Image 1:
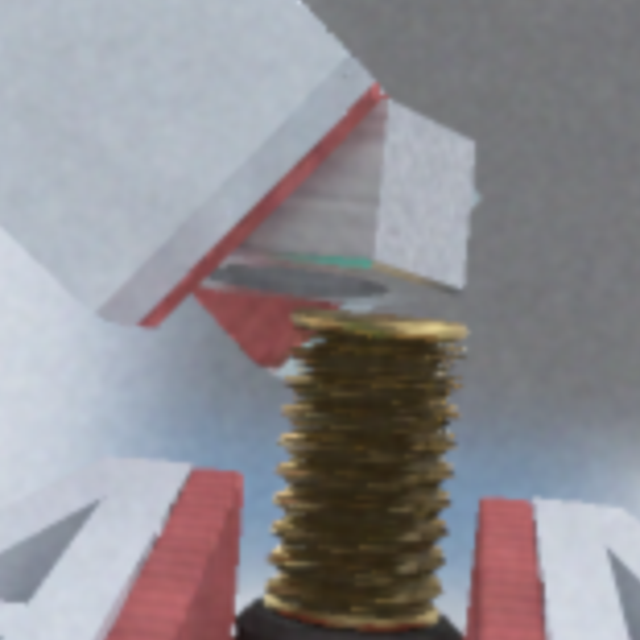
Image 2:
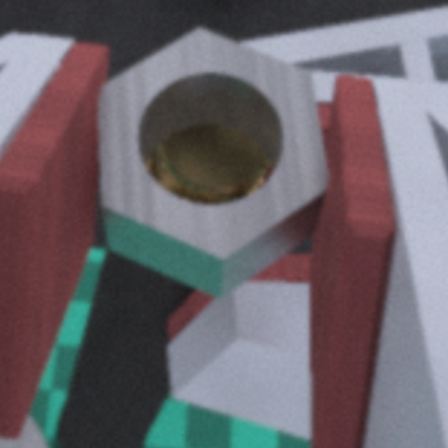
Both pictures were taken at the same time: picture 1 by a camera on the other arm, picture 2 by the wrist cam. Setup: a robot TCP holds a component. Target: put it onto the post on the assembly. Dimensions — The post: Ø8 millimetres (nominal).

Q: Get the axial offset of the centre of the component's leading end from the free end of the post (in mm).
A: 1.1 mm
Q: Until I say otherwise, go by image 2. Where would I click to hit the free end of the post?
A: [215, 136]
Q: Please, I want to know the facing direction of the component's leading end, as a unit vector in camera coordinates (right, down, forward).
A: [-0.02, 0.56, 0.83]
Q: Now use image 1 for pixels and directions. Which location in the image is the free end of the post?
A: [379, 316]
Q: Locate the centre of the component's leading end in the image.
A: [293, 281]
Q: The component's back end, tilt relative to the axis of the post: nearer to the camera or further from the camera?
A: Further
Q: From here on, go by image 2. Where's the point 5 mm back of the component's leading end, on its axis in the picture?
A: [210, 150]
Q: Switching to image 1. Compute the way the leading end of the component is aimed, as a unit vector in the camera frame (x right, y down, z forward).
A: [-0.09, 0.99, -0.08]
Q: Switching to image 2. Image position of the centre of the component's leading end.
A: [208, 185]
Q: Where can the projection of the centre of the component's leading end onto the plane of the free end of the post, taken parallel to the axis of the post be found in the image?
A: [205, 192]
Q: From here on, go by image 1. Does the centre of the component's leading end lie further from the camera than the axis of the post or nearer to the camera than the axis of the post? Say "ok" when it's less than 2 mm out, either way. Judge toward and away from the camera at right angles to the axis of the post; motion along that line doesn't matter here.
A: ok
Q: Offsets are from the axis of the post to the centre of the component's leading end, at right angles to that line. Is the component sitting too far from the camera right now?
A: Yes
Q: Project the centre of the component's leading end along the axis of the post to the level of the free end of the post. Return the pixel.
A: [291, 307]
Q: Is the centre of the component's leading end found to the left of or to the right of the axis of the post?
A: Left
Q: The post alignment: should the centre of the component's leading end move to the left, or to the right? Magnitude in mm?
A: Right, 3.9 mm
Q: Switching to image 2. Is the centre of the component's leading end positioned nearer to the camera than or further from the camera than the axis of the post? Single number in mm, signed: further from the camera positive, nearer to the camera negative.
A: -4.0
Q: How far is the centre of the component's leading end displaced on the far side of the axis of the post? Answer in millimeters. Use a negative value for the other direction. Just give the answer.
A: -4.0
